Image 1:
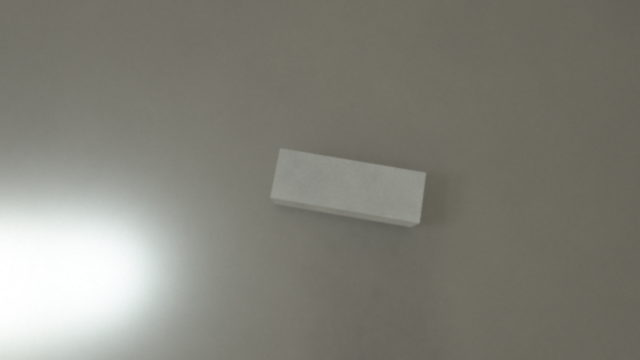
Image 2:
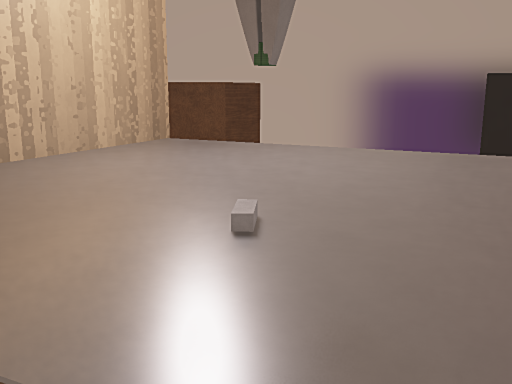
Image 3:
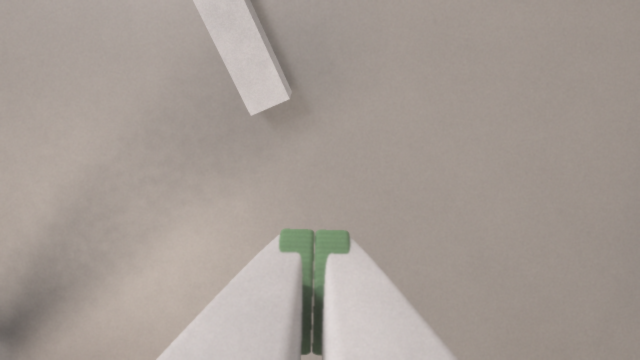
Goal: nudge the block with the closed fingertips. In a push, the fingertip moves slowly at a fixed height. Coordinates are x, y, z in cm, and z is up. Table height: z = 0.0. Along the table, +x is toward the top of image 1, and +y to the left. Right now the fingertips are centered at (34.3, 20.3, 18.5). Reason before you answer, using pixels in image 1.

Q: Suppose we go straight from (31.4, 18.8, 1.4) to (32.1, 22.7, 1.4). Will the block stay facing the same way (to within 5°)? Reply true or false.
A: Center of mass: (347, 188)
Path: (483, 210) to (406, 197)
The line of the push goes through the center of mass.
That leaves almost no lever to turn it.
Answer: true
